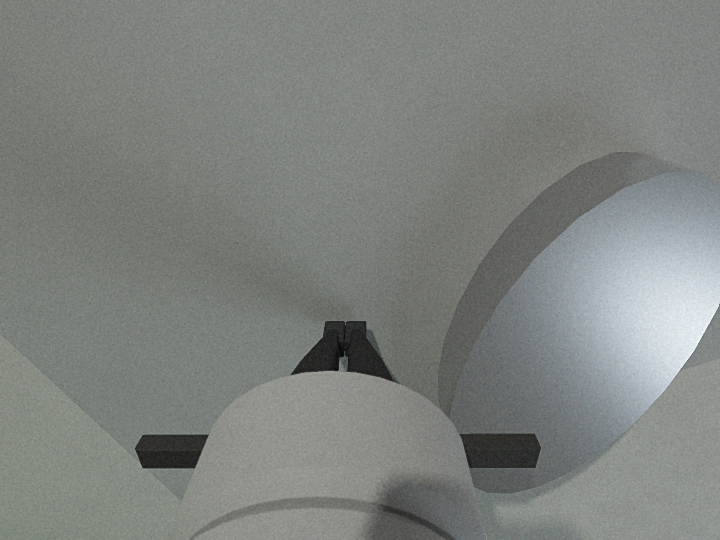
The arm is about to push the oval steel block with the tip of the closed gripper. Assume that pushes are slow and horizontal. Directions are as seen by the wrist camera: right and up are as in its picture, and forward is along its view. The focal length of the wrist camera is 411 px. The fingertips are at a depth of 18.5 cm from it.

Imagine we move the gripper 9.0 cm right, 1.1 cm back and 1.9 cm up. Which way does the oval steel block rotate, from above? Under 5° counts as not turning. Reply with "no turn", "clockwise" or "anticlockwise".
clockwise

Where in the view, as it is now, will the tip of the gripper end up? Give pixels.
(557, 287)

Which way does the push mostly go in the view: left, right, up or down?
right

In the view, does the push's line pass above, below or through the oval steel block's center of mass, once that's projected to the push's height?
Above it
